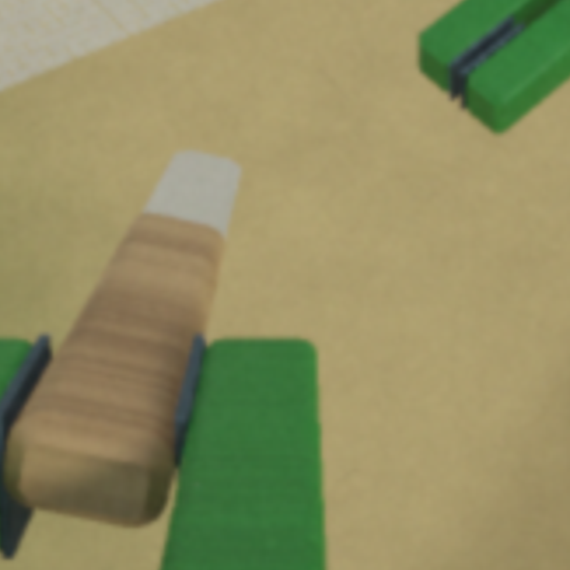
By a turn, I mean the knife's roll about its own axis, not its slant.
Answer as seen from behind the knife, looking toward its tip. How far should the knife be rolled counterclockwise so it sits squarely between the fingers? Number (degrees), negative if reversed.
13
